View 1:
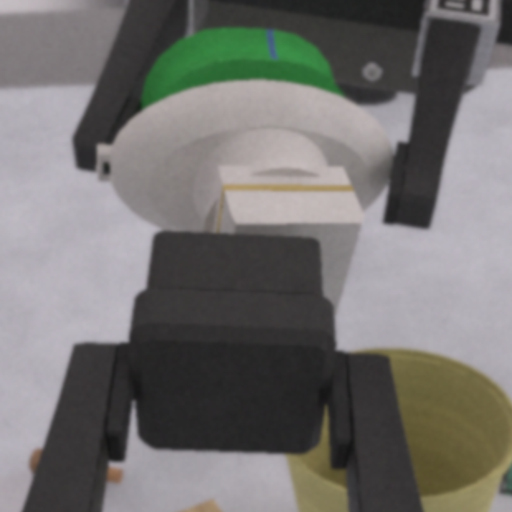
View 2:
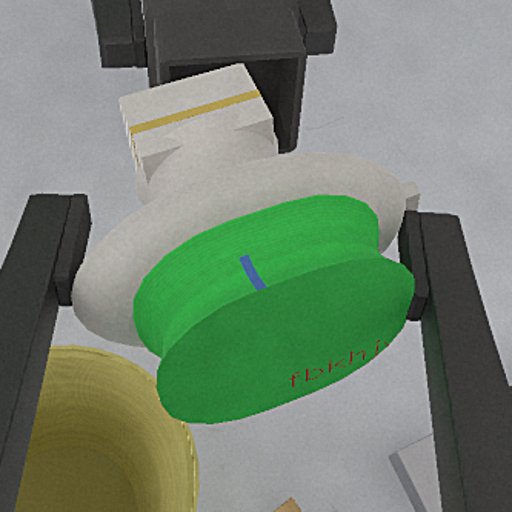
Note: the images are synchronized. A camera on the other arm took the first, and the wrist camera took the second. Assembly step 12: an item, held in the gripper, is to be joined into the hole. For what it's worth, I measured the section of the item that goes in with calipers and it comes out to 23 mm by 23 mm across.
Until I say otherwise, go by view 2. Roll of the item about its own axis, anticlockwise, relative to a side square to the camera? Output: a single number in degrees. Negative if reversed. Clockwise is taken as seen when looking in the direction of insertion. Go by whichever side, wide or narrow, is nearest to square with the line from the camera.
-11

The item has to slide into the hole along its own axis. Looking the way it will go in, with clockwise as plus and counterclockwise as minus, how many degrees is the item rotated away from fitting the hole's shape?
-6°

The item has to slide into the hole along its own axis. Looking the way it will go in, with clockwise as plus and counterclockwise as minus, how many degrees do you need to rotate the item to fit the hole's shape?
+6°

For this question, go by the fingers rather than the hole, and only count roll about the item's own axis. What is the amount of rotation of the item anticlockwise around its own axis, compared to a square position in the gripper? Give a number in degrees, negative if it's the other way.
5

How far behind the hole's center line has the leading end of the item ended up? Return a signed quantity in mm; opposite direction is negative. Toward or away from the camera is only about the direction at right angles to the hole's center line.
-3

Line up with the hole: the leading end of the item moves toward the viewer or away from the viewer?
Away

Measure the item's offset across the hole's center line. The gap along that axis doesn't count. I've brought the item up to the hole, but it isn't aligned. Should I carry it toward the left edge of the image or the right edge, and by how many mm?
The right edge, 9 mm

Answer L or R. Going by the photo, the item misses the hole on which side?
L

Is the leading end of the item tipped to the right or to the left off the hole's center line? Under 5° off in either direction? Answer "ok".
Left

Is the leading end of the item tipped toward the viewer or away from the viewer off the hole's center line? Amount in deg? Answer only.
Toward, 3°

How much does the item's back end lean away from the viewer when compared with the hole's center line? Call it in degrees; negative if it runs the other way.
3
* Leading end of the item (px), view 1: [289, 273]
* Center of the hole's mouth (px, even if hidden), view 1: [234, 293]
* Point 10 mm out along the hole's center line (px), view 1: [236, 254]
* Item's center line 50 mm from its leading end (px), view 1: [238, 117]
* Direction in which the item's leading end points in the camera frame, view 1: [0.20, 0.73, -0.66]
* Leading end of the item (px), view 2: [187, 122]
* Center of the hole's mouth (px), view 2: [233, 110]
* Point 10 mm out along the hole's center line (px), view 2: [241, 146]
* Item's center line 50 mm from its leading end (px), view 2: [288, 343]
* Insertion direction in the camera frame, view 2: [-0.19, -0.75, 0.64]
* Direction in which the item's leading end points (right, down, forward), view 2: [-0.38, -0.73, 0.57]
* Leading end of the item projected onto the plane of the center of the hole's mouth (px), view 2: [184, 108]
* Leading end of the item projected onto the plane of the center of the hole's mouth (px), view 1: [289, 289]

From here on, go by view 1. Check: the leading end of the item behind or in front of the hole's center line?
In front

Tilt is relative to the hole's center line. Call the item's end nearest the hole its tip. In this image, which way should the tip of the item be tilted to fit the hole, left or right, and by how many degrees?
Left, 12 degrees
